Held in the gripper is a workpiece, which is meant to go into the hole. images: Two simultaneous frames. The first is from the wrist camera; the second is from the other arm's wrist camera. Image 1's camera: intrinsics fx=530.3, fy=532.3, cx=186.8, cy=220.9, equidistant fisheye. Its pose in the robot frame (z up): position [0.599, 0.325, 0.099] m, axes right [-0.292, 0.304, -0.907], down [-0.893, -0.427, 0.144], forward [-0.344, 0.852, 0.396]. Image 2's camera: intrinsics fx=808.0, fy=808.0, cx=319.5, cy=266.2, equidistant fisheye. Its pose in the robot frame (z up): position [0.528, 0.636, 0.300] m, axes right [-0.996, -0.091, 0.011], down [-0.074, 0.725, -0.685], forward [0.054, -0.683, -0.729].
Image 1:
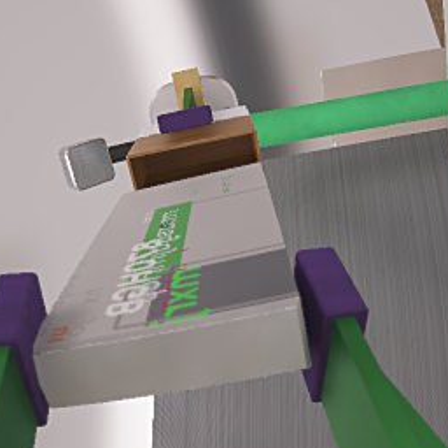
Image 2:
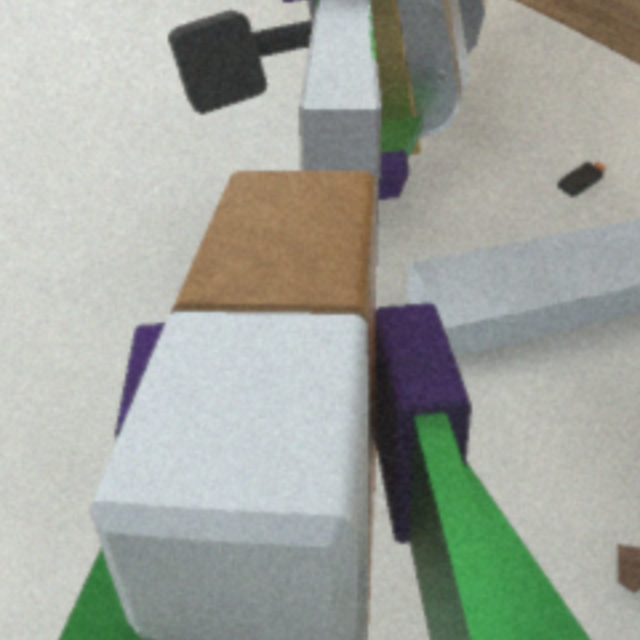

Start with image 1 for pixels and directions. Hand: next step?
Tilt the workpiece's tail end 2.4 deg away from the viewer, pivoting on its tip. Shift the workpiece 1.3 mm to the left and 2.1 mm toward the viewer. Then push it straight in.
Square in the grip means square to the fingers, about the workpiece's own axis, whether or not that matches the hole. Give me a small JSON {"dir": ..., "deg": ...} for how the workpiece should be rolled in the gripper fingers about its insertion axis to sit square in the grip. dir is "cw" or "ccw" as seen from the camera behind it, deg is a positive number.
{"dir": "cw", "deg": 10.8}
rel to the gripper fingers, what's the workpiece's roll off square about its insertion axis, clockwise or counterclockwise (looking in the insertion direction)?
counterclockwise
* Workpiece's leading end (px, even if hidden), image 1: (195, 196)
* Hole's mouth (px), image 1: (195, 165)
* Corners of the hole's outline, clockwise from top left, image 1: (129, 158), (253, 132), (261, 171), (139, 196)
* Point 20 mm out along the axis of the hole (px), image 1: (193, 177)
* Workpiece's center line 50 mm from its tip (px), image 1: (187, 241)
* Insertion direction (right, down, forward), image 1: [0.04, -0.37, 0.93]
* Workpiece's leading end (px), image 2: (339, 235)
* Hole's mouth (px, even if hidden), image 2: (310, 339)
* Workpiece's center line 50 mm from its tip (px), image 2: (341, 145)
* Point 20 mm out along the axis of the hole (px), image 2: (320, 279)
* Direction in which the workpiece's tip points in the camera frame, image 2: [-0.03, 0.52, -0.85]
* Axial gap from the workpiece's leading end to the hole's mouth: 39.1 mm
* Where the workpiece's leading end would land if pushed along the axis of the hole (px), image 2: (324, 343)
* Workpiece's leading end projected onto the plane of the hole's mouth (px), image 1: (197, 169)
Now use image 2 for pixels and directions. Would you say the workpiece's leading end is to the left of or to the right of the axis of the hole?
Right
